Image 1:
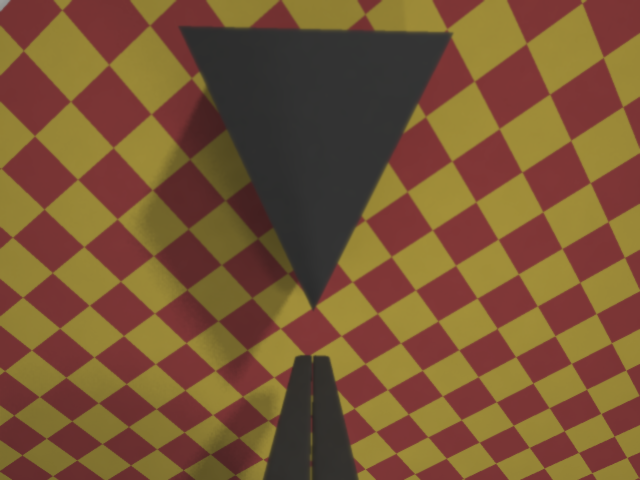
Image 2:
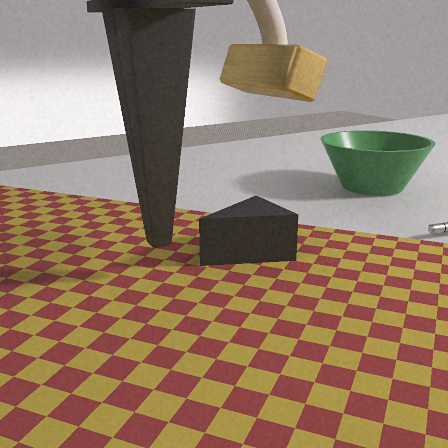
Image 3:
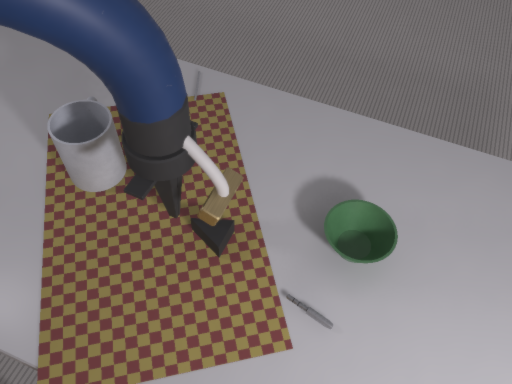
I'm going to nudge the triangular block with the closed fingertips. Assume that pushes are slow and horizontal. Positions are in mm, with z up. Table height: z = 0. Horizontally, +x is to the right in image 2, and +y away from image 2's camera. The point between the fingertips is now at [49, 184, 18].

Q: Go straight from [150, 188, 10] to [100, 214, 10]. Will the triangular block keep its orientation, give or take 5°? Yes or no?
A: No
